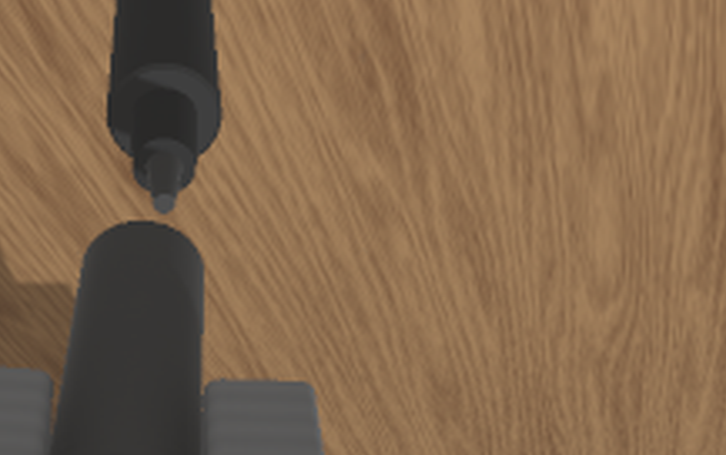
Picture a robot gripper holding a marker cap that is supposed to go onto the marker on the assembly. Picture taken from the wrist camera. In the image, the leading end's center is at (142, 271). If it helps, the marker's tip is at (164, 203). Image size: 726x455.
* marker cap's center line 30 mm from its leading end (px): (126, 444)
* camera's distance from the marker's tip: 15.8 cm
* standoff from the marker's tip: 9.7 mm
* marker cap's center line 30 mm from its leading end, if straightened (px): (138, 448)
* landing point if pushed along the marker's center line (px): (144, 226)
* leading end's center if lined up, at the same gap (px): (164, 248)

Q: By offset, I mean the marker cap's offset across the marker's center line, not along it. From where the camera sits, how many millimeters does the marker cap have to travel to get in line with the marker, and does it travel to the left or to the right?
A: 2.2 mm, to the right

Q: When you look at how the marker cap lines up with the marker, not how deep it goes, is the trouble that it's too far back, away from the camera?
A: Yes

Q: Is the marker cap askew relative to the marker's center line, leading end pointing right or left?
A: right

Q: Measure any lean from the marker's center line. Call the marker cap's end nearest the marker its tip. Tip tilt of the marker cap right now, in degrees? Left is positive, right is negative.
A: -2.0°

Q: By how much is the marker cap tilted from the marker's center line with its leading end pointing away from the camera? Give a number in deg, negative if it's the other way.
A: 1.0
